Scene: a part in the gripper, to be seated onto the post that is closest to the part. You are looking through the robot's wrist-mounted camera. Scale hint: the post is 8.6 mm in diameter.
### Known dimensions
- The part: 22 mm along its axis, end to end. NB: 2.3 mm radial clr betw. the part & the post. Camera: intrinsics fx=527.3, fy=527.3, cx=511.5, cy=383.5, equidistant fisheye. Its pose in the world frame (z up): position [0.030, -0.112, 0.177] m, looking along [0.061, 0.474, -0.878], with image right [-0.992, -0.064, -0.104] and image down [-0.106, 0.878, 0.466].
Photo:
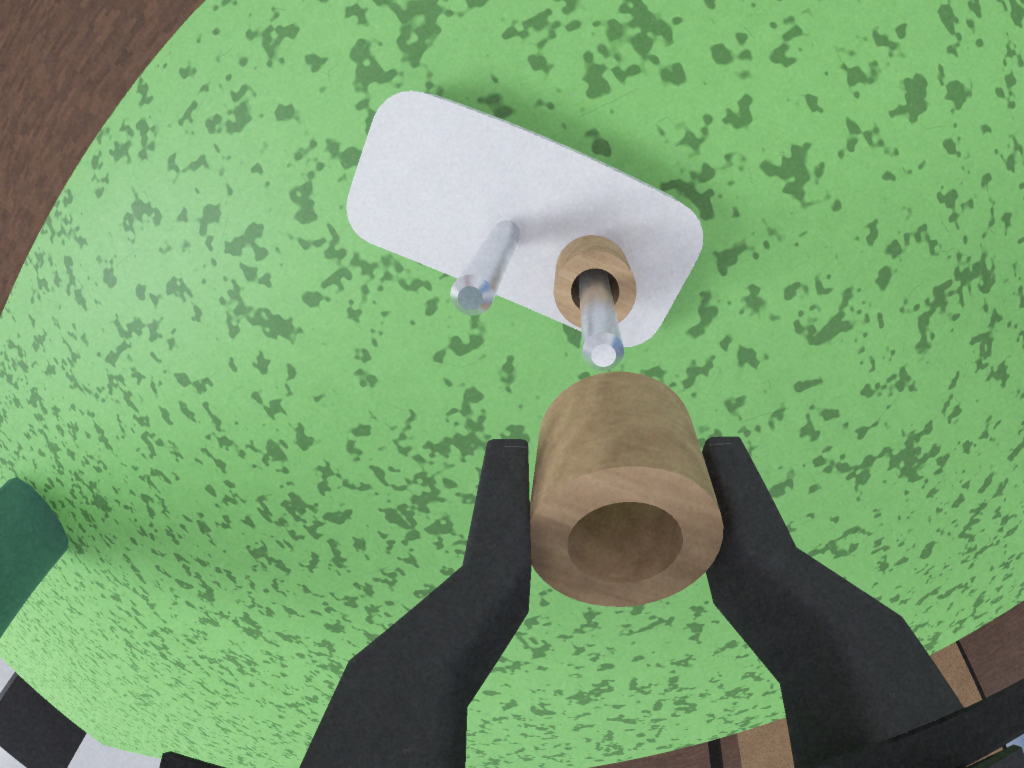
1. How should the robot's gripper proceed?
It's lined up and straight, so push it straight on.

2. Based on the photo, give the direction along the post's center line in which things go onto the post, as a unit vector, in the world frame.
[0.00, 0.00, -1.00]

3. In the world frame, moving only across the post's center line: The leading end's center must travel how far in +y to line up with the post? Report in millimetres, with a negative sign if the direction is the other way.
1.0

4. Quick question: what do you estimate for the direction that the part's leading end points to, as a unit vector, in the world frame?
[-0.01, 0.00, -1.00]

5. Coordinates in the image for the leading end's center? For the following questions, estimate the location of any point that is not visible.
(616, 440)

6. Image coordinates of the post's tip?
(603, 355)

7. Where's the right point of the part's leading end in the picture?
(692, 431)

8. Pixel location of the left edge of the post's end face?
(591, 357)

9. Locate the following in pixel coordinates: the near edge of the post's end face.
(602, 344)

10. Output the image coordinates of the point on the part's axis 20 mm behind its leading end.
(624, 535)

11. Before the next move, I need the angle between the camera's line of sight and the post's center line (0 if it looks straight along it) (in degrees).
25°

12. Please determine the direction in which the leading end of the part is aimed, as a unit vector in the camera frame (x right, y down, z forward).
[0.11, -0.47, 0.88]

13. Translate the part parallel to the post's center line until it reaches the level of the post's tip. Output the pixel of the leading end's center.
(605, 351)
